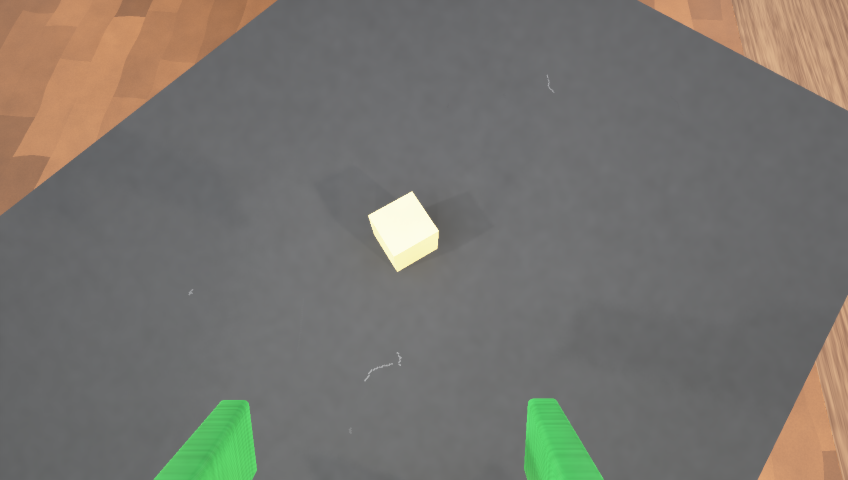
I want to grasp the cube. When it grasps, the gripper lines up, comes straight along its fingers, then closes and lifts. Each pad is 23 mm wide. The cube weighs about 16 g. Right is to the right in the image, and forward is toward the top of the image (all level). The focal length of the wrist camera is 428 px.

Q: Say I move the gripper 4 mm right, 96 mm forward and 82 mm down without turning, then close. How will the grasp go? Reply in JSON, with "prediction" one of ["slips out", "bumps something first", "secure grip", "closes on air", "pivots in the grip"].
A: {"prediction": "secure grip"}
